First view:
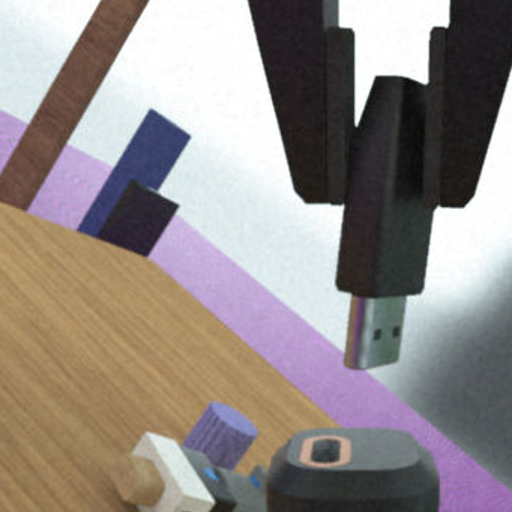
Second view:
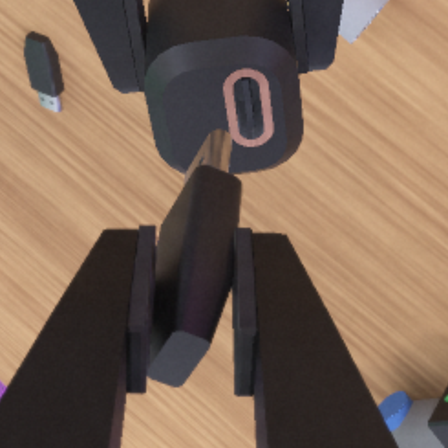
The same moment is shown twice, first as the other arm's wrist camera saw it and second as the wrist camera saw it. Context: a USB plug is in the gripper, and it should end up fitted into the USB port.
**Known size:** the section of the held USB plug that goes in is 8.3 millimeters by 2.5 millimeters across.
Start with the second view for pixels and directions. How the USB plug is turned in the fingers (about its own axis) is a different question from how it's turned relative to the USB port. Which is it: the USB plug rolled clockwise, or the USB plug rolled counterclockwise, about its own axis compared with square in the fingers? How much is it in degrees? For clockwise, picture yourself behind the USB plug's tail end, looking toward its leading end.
22.6° clockwise
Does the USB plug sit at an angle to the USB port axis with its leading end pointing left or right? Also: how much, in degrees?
6.6° right
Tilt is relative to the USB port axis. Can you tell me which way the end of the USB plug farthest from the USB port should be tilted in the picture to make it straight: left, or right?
Right
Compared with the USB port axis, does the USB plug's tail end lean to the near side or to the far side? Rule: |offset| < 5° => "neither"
neither
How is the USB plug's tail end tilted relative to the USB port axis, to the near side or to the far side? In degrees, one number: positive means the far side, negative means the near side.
-0.4
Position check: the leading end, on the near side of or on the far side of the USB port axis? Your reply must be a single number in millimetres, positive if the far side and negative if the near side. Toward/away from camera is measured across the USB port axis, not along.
-1
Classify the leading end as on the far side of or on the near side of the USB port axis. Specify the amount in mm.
1 mm to the near side
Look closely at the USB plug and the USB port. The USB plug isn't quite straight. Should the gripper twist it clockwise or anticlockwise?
anticlockwise
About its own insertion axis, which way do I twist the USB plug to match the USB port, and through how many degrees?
Counterclockwise, through 31.9 degrees.
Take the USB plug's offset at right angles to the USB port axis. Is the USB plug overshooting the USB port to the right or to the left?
left
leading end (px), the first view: [371, 364]
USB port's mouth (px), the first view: [325, 450]
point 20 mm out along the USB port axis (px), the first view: [324, 250]
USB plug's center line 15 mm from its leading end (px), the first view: [391, 206]
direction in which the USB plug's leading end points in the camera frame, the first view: [-0.11, 0.96, 0.25]
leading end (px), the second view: [208, 157]
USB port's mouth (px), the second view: [248, 108]
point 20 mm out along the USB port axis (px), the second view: [260, 236]
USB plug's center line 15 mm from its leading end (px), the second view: [192, 263]
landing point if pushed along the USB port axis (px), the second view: [206, 103]
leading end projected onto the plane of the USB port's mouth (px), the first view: [371, 454]
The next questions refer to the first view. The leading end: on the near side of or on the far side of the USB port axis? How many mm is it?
1 mm to the near side
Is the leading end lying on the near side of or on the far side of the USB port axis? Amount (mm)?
1 mm to the near side
